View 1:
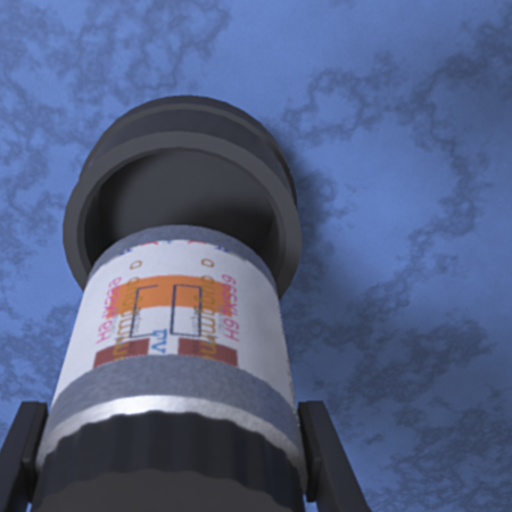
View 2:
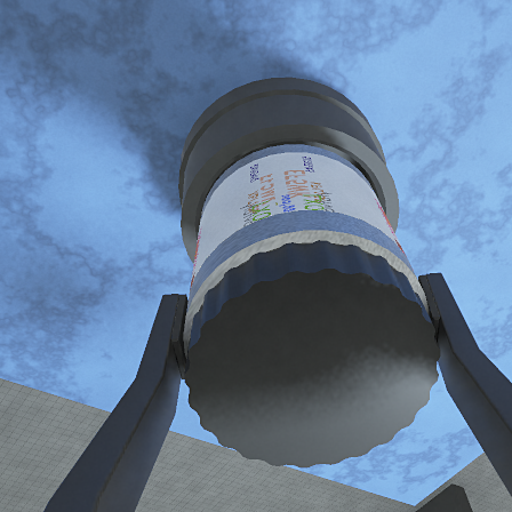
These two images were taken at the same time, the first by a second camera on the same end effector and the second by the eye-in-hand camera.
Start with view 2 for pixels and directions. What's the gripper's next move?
Swing the held piece's back end 7 degrees away from the camera, pivoting on its leading end. Move the held piece 10.4 mm away from the camera. Then guide it straight in.
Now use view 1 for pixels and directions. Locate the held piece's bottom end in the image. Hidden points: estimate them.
(181, 299)
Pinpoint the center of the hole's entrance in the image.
(180, 246)
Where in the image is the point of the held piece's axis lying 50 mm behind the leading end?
(173, 440)
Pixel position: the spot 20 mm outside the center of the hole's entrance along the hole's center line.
(175, 278)
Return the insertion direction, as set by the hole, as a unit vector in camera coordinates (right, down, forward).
[0.07, -0.43, 0.90]
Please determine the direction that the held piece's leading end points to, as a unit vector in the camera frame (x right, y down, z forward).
[0.04, -0.54, 0.84]
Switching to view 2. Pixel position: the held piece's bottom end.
(291, 227)
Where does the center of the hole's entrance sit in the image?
(293, 225)
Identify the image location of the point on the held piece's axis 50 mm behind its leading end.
(305, 314)
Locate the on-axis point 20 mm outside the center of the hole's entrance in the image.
(299, 257)
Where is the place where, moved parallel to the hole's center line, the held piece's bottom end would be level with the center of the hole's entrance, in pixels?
(286, 202)
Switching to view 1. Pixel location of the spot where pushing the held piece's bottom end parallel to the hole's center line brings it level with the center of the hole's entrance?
(184, 272)
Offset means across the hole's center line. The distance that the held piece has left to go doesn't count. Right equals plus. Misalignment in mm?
2.6 mm
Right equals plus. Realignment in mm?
-2.6 mm
